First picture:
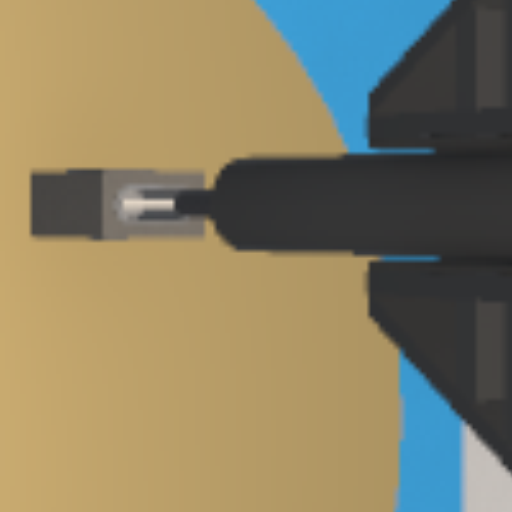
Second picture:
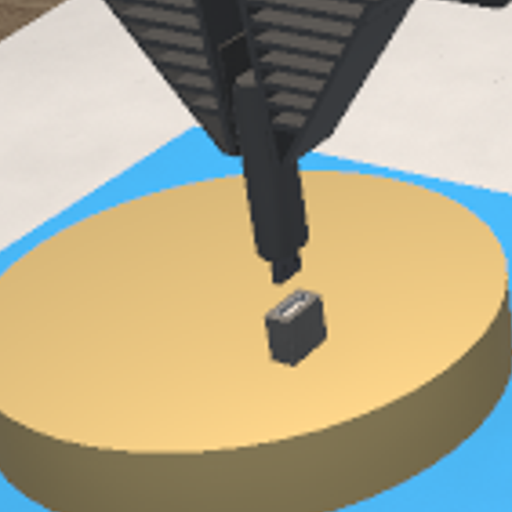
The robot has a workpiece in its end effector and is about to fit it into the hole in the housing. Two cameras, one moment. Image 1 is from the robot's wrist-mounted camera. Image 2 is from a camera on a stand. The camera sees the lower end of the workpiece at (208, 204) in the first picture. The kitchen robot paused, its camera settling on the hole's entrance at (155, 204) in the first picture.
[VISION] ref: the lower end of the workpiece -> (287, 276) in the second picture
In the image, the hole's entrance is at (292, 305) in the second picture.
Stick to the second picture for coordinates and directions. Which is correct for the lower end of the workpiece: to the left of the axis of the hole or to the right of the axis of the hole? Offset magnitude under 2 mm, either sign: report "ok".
ok

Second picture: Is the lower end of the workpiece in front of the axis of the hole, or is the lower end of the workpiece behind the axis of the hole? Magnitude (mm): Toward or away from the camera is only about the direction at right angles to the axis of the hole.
in front, 0.1 mm

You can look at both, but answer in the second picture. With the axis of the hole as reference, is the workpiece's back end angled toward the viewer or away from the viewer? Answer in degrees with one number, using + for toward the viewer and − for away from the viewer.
-0.2

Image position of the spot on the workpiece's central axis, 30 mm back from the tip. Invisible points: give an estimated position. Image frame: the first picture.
(464, 204)

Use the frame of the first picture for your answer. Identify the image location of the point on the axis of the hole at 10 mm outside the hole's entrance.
(228, 204)

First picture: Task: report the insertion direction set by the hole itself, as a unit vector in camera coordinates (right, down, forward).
[-0.74, 0.00, 0.67]

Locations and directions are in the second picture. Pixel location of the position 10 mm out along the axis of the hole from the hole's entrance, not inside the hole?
(286, 264)

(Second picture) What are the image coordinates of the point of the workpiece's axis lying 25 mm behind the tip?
(271, 170)

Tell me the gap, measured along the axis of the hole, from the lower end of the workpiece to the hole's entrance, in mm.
7.2 mm

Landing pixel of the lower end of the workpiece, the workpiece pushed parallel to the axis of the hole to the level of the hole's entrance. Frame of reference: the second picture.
(292, 305)

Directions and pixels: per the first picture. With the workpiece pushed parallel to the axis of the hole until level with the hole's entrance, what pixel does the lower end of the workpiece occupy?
(156, 204)
